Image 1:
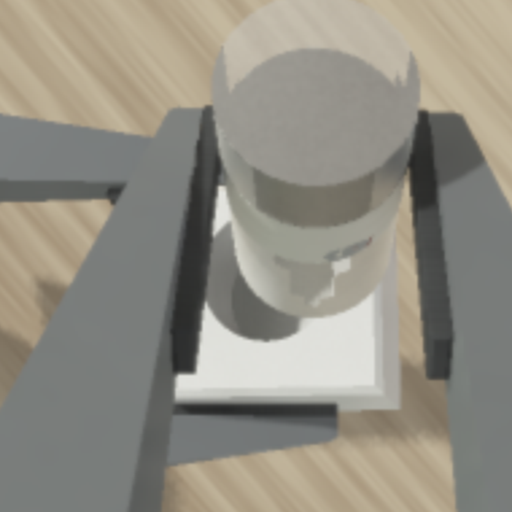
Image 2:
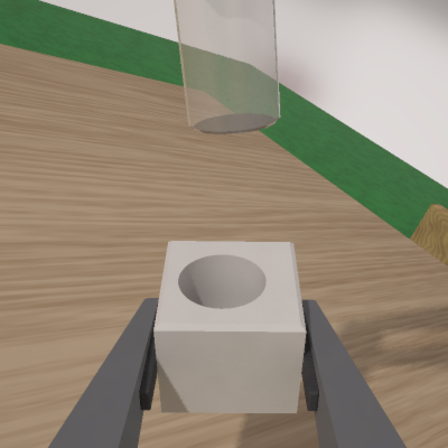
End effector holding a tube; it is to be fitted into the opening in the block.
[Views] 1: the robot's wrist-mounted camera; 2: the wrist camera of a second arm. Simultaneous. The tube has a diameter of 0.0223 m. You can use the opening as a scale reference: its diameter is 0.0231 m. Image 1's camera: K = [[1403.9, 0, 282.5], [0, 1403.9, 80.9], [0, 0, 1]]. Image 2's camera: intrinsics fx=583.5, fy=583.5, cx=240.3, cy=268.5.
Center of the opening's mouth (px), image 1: (266, 273)
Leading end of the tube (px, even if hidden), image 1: (313, 243)
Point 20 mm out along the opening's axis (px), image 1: (243, 251)
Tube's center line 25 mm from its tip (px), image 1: (314, 185)
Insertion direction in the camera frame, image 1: [0.17, 0.30, 0.94]
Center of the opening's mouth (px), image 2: (222, 280)
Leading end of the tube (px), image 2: (234, 123)
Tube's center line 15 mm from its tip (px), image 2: (229, 58)
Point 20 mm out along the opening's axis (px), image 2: (222, 214)
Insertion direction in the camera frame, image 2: [-0.02, 0.80, 0.60]
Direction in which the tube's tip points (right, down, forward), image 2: [0.08, 0.88, 0.46]
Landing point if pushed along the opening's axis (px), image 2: (232, 250)
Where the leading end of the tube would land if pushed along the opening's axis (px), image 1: (347, 287)
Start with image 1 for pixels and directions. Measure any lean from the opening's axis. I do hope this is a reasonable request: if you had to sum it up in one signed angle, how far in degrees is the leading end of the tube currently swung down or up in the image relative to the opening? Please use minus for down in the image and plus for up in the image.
-6°
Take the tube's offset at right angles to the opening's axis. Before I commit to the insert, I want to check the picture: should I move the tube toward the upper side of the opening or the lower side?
Move it toward the upper side in the picture.
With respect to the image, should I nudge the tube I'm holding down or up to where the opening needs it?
up
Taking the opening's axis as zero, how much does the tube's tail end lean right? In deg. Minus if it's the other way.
9
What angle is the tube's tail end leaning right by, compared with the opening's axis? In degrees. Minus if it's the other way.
9
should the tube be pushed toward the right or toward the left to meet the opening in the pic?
toward the left
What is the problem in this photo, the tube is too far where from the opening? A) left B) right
B
